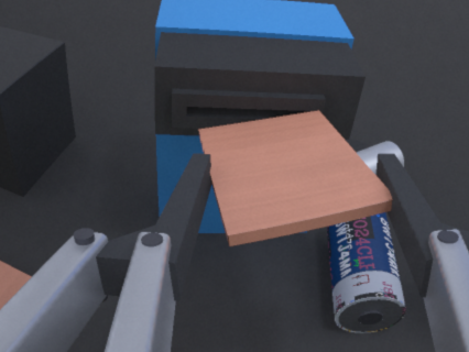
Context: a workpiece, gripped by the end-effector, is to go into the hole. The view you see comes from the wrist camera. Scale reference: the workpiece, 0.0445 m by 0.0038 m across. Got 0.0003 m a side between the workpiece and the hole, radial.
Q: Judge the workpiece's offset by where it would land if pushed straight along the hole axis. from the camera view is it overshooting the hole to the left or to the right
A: to the right
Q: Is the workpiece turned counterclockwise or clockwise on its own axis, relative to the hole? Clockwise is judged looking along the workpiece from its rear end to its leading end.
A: counterclockwise
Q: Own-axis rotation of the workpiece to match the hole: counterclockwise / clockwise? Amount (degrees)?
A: clockwise, 8 degrees
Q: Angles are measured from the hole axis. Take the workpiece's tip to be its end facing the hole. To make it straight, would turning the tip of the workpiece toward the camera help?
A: Yes
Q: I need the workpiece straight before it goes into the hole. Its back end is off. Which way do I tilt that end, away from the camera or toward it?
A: Away from the camera.
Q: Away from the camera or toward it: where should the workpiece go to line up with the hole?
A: Toward it
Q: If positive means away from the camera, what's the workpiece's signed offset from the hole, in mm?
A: +1.9 mm
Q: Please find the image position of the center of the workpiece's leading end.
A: [260, 124]
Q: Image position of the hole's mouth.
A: [248, 113]
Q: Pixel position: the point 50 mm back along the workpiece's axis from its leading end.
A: [301, 197]
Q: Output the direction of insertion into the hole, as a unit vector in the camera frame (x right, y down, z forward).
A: [-0.15, -0.53, 0.83]
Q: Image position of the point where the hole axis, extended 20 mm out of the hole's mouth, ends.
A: [252, 148]
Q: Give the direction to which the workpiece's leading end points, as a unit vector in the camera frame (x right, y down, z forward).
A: [-0.28, -0.32, 0.90]
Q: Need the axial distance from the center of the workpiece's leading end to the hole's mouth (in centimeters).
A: 0.48 cm
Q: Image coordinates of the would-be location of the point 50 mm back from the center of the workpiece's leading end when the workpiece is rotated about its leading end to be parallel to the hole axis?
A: [278, 230]
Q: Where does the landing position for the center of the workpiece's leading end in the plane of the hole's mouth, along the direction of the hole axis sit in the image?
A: [259, 116]
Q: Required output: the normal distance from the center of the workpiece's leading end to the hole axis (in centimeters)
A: 0.43 cm
